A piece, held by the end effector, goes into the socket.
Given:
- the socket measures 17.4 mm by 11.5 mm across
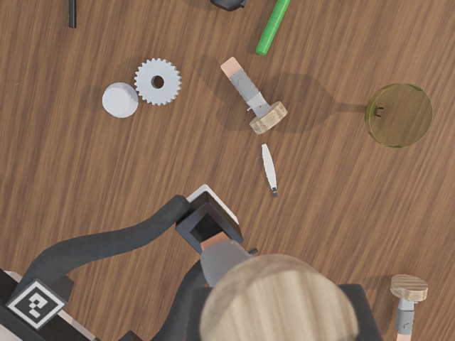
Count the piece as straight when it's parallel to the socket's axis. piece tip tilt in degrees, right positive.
-10
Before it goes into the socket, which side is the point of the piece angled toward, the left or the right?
It's angled toward the left.
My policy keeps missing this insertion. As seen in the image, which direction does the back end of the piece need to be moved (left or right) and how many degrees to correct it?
Left, 10 degrees
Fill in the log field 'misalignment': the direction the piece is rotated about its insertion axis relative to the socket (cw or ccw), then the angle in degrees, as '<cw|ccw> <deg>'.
cw 26
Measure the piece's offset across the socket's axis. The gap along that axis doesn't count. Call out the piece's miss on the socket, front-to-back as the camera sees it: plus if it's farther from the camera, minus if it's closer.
+1.4 mm
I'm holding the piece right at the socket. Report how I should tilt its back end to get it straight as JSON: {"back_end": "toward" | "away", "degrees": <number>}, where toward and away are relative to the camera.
{"back_end": "away", "degrees": 10}
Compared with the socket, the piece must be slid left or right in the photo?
Left
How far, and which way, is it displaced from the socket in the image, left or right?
1.0 mm right
